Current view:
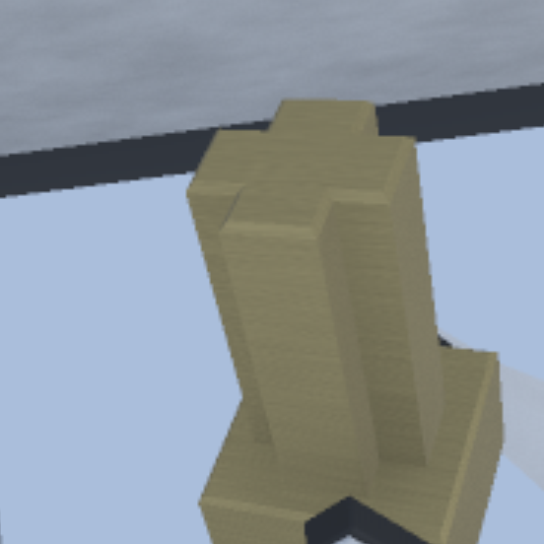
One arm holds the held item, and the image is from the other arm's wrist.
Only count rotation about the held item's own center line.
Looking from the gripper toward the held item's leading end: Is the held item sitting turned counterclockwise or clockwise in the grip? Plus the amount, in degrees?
counterclockwise, 19.0 deg

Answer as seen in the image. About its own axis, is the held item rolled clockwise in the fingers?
yes

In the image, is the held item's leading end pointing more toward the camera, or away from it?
toward

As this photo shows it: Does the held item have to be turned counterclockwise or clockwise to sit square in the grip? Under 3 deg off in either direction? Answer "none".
counterclockwise
